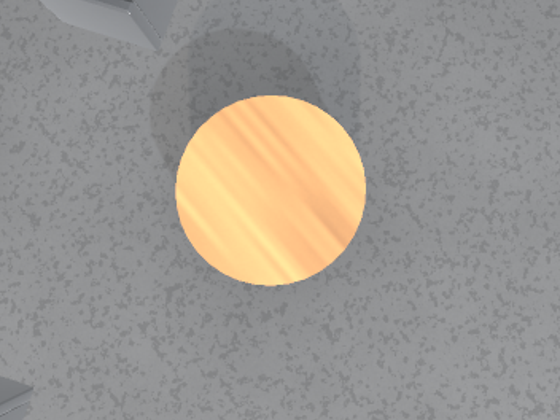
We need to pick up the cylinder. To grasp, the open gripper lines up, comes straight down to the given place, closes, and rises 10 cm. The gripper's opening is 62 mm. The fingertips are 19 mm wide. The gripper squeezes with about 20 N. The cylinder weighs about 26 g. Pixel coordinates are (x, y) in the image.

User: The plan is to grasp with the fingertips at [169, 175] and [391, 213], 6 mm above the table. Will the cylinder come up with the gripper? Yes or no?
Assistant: Yes
